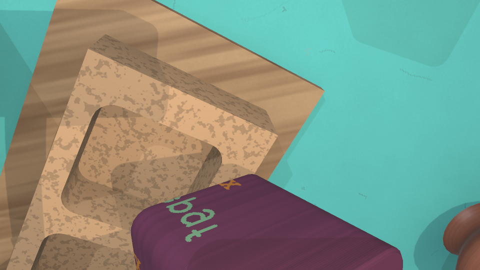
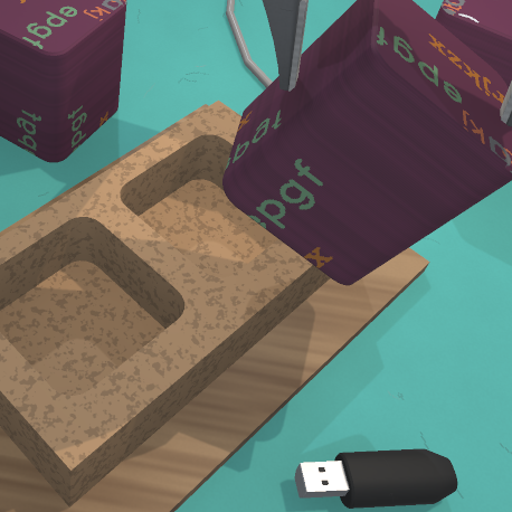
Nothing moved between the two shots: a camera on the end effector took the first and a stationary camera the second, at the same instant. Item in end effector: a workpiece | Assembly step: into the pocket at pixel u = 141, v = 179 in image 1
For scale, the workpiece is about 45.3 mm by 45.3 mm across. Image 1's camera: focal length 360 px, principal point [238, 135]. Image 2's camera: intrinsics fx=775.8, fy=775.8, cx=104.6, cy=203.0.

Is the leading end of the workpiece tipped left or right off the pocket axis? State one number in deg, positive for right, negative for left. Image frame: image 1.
-26
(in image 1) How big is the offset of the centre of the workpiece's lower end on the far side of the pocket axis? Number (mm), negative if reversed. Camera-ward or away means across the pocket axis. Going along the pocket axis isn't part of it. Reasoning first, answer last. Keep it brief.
Image 1: leading end at [206, 252], pocket at [141, 179]
Image 2: leading end at [294, 193], pocket at [214, 200]
Let g be the gap along the axis, d the offset away from image 1's camera, and s the offset to the right in image 1
s ≈ 23.6 mm
In image 1 it looks 18.6 mm out along the axis: 0.55 g + 0.83 d - 0.13 s = 18.6
In image 2 it looks 6.8 mm out along the axis: 0.68 g - 0.72 d - 0.16 s = 6.8
Solving: g = 25.4 mm, d = 9.3 mm
Final answer: 9.3
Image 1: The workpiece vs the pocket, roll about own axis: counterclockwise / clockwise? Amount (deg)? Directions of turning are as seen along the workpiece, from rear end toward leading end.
Counterclockwise, 28 degrees
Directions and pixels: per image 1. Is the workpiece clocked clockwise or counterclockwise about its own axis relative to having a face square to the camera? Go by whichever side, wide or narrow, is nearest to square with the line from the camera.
Clockwise
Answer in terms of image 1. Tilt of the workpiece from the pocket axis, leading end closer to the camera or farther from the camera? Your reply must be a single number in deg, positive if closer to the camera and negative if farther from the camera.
-13
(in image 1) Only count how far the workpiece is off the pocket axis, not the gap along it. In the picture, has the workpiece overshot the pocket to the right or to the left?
It has overshot to the right.
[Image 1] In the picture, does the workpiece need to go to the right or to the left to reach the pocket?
It needs to go to the left.
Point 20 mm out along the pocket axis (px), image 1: [133, 214]
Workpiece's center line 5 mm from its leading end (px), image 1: [214, 260]
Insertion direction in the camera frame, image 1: [-0.12, -0.43, 0.89]
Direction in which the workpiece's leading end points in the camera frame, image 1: [-0.56, -0.23, 0.80]
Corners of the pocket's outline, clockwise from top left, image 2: [110, 193], [210, 128], [318, 207], [220, 285]
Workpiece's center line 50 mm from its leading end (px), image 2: [441, 74]
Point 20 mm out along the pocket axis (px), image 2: [225, 155]
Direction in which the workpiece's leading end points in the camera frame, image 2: [-0.53, 0.55, 0.65]
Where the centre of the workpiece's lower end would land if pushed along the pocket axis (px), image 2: [275, 249]
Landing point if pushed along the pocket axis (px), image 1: [204, 204]
